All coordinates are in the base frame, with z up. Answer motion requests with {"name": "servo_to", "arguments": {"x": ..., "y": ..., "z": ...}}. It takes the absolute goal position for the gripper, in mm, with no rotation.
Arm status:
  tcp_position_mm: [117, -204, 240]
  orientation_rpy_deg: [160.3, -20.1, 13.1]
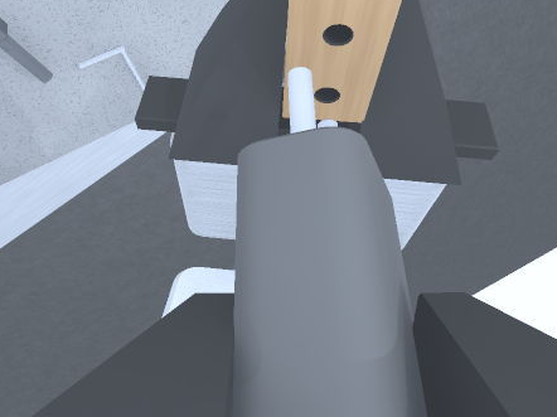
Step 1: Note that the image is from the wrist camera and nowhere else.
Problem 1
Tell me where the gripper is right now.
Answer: [117, -204, 240]
